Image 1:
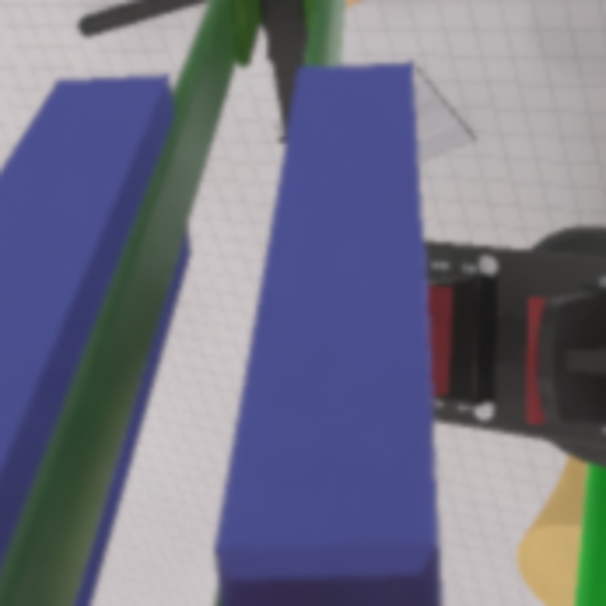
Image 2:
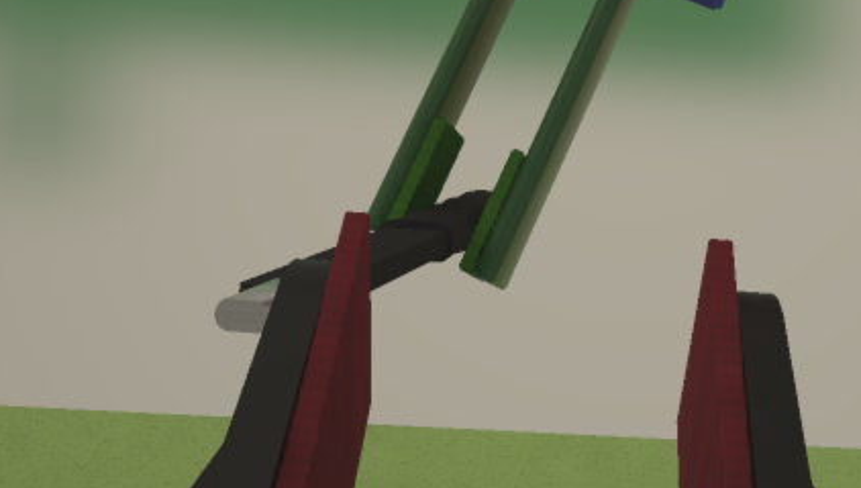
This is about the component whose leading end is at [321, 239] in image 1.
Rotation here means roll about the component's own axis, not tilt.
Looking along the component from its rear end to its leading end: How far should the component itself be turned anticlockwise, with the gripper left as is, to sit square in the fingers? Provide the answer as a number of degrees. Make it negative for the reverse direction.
19
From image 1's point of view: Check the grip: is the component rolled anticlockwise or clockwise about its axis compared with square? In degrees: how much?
19° clockwise
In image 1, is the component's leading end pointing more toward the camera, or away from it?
away
